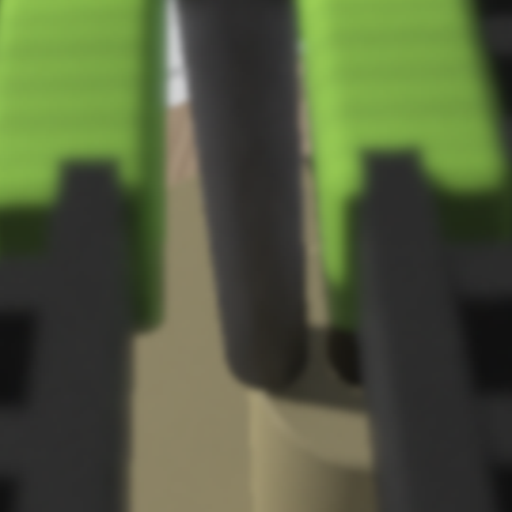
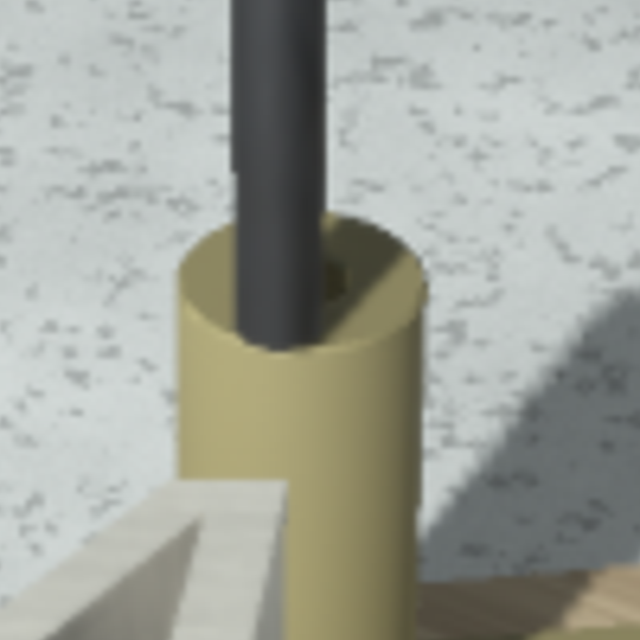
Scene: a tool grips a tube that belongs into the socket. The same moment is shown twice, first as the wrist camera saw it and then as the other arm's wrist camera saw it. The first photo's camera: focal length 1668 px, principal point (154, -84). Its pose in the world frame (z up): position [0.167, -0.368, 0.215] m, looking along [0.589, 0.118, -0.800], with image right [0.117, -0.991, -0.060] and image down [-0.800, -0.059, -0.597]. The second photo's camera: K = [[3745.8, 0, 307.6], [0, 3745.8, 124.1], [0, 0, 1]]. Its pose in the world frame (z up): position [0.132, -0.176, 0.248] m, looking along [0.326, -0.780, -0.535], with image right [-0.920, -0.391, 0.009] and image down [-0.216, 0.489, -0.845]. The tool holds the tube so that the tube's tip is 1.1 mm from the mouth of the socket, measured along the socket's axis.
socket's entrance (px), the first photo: (369, 346)
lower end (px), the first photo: (266, 350)
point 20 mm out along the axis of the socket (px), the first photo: (384, 220)
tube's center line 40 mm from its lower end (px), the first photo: (240, 50)
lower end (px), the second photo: (278, 323)
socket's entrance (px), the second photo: (301, 276)
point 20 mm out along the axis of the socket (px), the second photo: (303, 25)
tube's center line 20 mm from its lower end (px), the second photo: (278, 72)
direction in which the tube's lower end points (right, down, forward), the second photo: [0.00, 0.83, 0.56]
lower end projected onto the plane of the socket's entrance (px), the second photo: (278, 337)
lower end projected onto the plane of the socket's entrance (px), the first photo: (266, 356)

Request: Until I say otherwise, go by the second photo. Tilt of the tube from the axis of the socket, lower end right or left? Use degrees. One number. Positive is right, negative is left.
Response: 0

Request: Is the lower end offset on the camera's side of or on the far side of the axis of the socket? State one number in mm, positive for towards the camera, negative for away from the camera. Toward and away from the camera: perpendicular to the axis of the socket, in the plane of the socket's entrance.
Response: 7

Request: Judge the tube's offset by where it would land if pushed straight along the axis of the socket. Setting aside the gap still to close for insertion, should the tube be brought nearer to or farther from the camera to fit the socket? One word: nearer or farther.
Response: farther

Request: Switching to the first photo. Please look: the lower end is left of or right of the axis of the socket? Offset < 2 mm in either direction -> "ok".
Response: left

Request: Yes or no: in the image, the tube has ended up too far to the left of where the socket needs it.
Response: Yes
